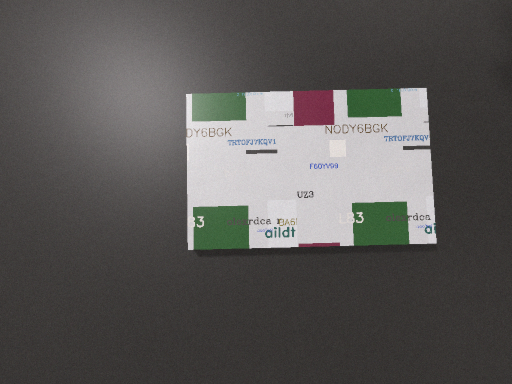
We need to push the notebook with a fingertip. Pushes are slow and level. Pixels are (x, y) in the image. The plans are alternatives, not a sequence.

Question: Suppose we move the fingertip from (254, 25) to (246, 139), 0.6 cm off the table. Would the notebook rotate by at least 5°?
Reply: Yes.

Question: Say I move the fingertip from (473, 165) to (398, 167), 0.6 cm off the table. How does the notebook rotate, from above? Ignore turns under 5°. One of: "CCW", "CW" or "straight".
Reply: straight

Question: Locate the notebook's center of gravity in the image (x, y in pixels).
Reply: (307, 168)

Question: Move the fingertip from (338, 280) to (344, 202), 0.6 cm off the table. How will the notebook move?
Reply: It slides, and turns counterclockwise by about 15° (seen from above).

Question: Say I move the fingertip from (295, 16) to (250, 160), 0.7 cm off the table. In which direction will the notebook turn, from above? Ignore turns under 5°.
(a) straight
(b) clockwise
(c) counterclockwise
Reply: c

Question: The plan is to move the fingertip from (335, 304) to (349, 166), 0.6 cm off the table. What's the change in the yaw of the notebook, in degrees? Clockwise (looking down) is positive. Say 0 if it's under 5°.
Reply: -29
